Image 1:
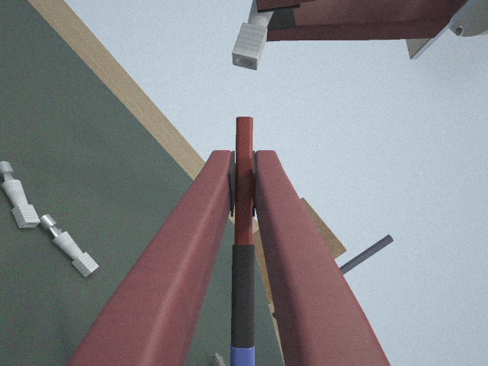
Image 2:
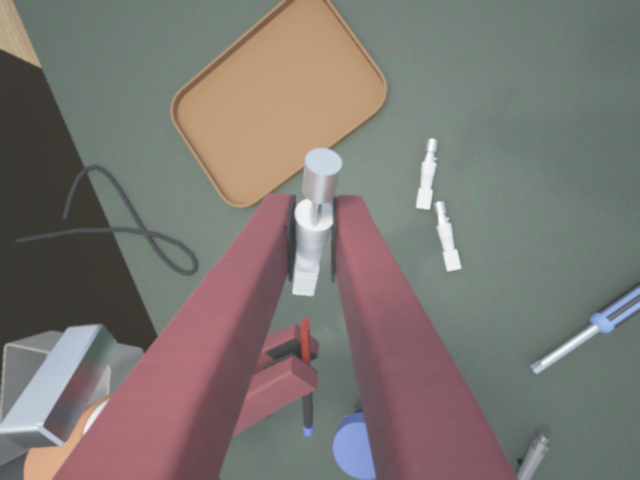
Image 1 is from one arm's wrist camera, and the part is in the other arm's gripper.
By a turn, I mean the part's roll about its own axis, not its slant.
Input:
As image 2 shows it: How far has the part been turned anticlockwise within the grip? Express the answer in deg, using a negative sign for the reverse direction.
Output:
-1
